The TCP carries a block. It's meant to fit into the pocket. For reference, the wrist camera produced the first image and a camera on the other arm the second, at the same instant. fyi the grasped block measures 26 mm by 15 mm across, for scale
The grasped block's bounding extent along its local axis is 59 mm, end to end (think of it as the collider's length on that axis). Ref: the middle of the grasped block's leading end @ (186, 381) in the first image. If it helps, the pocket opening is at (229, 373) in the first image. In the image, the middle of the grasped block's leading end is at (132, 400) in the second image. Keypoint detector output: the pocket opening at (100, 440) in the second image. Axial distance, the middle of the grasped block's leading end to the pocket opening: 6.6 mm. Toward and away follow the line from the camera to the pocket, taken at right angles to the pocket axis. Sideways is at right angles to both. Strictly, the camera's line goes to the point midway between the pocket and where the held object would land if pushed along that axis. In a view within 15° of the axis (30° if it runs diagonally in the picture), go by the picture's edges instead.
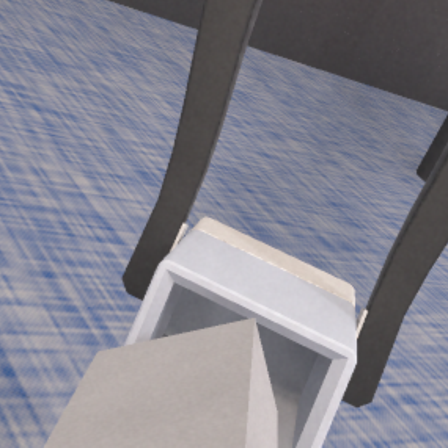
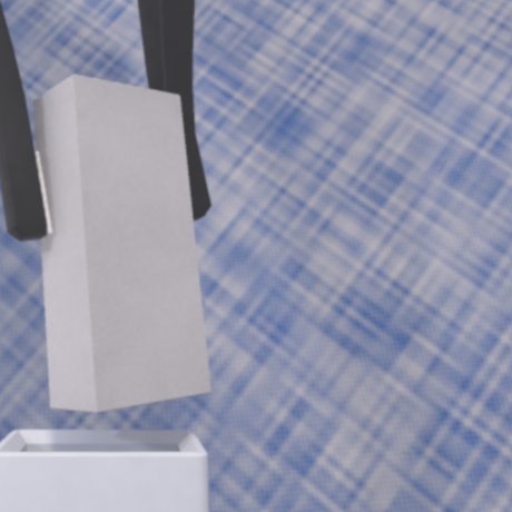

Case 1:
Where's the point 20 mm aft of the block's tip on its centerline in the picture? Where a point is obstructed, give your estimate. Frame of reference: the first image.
(172, 436)

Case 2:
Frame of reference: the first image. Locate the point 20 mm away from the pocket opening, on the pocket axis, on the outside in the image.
(211, 420)

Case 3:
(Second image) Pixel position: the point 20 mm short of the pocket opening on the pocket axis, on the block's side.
(101, 326)

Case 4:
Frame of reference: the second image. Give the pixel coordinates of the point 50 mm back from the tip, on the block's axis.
(111, 141)

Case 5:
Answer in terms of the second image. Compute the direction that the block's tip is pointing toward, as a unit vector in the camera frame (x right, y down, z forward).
[0.08, 0.98, -0.21]

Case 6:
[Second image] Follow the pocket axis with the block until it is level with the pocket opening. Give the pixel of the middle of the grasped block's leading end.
(132, 438)

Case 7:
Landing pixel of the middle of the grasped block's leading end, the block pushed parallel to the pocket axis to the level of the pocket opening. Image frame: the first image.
(193, 367)

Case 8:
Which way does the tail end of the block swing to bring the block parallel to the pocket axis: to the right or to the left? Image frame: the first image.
left

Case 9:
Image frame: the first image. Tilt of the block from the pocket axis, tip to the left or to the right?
left

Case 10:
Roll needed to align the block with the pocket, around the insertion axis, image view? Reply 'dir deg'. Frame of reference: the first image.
cw 36.7

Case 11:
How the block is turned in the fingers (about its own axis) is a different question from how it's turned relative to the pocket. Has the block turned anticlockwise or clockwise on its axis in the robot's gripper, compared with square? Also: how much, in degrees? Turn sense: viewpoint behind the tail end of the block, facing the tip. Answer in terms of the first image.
anticlockwise, 13.2 deg
